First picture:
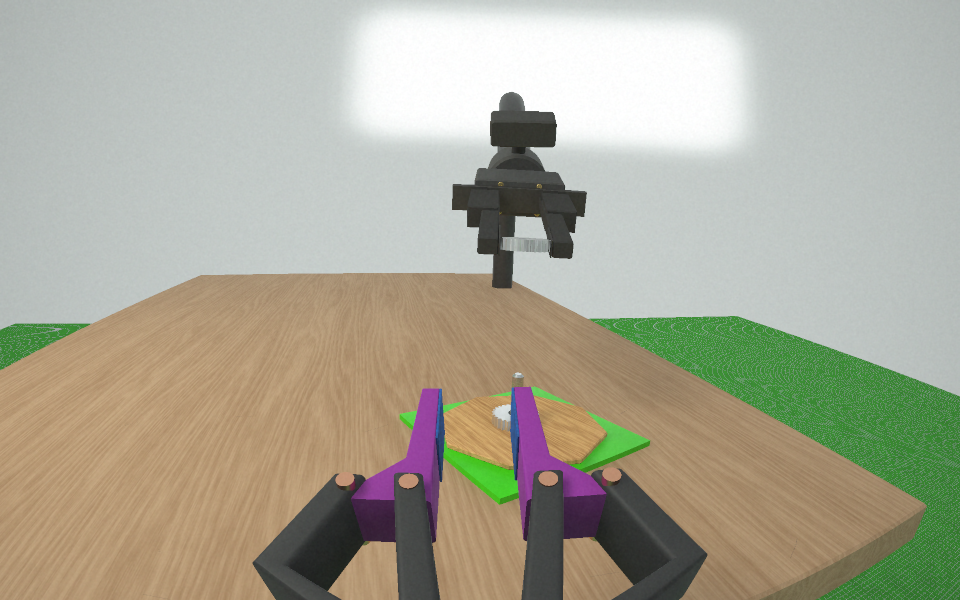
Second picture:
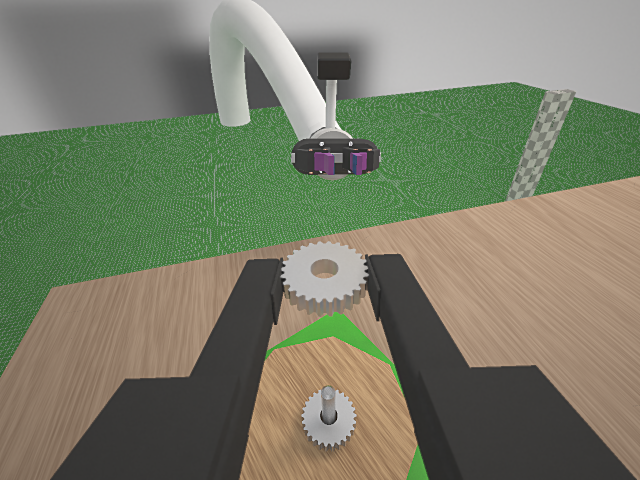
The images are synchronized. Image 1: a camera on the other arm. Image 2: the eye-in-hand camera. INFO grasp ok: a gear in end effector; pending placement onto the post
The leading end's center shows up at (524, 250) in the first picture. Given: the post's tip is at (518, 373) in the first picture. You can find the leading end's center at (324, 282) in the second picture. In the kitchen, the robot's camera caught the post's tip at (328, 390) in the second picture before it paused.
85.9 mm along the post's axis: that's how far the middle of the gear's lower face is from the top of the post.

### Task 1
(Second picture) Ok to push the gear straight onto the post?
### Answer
Yes. It's lined up and straight, so guide it straight on.
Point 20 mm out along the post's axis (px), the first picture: (519, 346)
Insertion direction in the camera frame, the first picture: [-0.04, 0.98, 0.20]
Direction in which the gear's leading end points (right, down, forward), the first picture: [-0.04, 0.98, 0.20]
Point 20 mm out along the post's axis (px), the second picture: (327, 371)
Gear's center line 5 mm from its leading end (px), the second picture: (324, 273)
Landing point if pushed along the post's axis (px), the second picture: (328, 391)
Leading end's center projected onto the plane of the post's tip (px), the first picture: (518, 373)
